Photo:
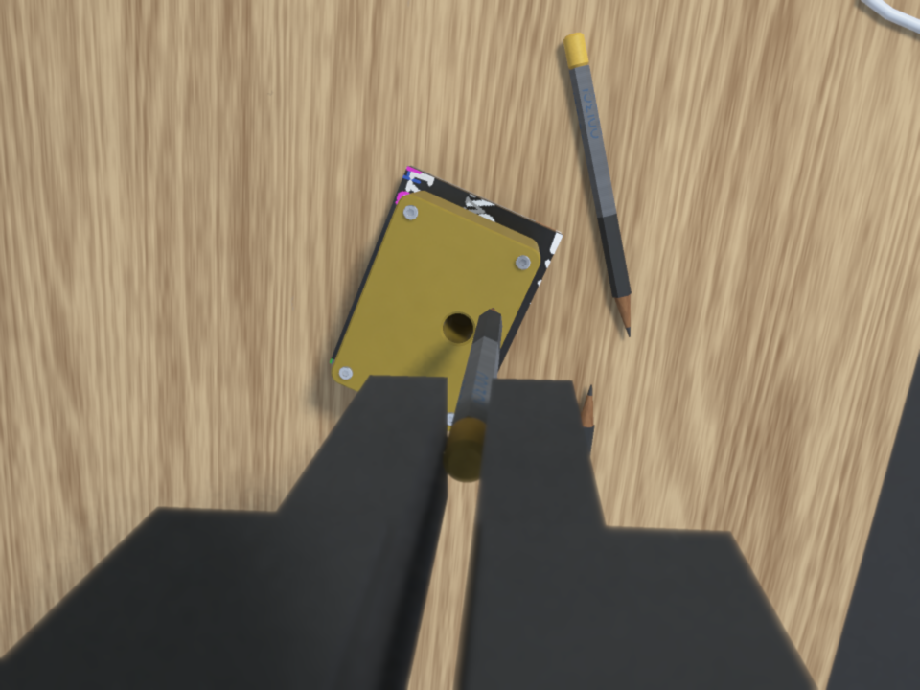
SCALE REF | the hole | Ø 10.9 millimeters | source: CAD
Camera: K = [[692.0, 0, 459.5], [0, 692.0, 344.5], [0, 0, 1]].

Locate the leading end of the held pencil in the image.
[493, 308]
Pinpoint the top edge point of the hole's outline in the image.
[457, 313]
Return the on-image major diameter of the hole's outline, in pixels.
31
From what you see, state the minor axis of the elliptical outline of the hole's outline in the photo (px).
30
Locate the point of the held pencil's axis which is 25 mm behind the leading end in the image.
[489, 327]
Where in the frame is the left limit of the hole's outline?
[442, 328]
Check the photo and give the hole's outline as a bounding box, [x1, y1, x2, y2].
[442, 313, 473, 344]
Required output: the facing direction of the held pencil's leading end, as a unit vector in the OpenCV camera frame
[0.08, -0.26, 0.96]
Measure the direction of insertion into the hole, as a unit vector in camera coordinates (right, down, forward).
[0.08, -0.26, 0.96]
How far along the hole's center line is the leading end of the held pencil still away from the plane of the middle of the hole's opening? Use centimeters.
Unclear when looking along the axis: probably 0.80 to 3.30 cm. A side view would settle it.
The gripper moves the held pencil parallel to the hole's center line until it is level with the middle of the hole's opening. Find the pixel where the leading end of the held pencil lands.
[495, 297]
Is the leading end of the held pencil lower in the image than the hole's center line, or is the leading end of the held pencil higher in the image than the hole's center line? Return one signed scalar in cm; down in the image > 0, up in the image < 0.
-1.13
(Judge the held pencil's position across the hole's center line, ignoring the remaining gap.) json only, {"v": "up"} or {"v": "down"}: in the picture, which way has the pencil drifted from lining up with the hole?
{"v": "up"}
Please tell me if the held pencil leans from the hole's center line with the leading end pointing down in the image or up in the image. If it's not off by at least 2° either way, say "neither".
neither
